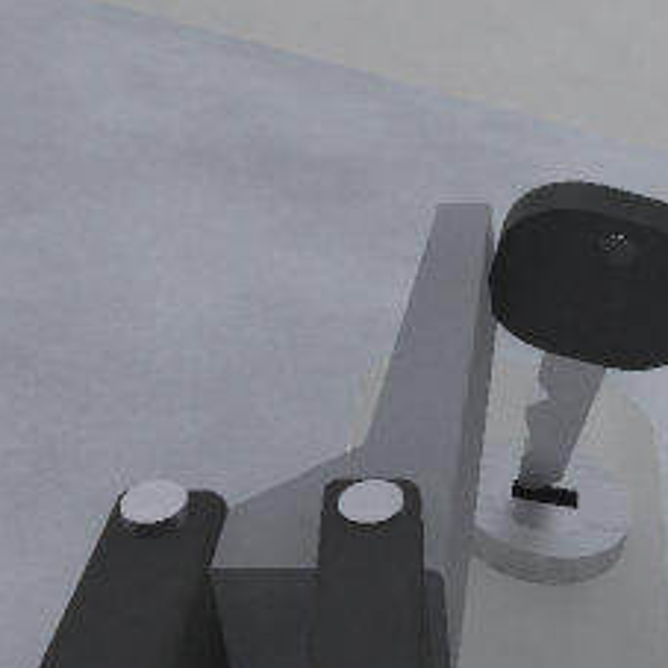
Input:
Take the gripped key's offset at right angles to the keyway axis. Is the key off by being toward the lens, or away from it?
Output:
Away from the lens, 1.3 mm.

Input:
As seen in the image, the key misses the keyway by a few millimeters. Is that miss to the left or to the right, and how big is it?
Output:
To the left, 2.4 mm

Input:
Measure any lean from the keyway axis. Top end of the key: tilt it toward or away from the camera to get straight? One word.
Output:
away

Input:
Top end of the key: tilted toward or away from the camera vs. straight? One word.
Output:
toward

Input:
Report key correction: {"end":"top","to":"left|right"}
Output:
{"end":"top","to":"left"}

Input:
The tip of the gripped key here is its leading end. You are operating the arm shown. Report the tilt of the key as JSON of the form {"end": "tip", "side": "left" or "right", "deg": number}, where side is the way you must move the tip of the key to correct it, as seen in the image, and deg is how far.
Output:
{"end": "tip", "side": "right", "deg": 3}

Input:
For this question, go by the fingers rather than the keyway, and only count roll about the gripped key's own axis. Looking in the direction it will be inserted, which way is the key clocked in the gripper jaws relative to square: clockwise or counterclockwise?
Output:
Clockwise

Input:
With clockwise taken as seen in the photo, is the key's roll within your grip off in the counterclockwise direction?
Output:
No
